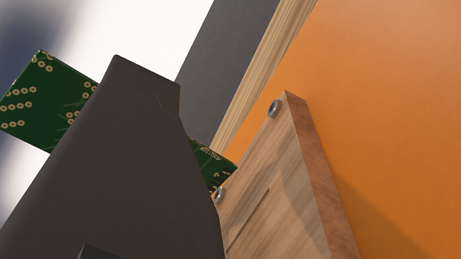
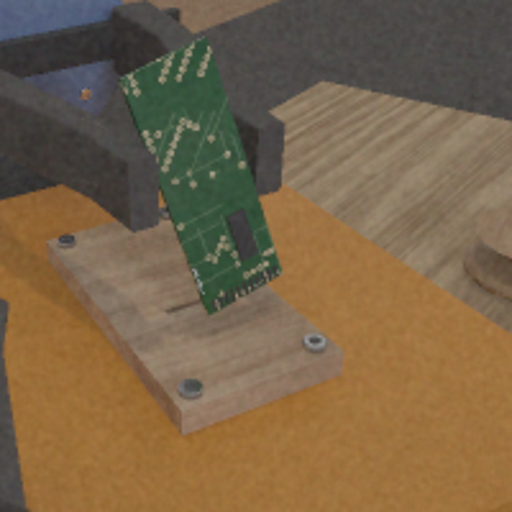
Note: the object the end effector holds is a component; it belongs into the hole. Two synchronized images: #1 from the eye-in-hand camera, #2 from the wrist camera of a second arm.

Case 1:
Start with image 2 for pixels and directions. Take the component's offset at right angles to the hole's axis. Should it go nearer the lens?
No
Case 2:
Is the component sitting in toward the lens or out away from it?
in
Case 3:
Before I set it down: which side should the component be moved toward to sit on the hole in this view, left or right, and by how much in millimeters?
Left, 12 millimeters
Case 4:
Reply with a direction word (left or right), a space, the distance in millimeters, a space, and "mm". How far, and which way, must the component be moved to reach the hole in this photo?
left 12 mm
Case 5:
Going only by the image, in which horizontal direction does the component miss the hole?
Rightward
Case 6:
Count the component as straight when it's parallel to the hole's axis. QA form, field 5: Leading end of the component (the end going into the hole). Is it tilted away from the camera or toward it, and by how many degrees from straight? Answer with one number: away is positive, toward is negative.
-6°
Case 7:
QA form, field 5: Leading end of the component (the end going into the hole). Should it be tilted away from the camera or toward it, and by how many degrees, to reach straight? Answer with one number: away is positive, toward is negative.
6°
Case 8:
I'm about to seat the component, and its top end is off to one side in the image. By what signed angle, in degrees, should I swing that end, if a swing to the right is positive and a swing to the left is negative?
19°
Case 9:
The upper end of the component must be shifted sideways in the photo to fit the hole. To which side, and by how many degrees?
Right, 19°
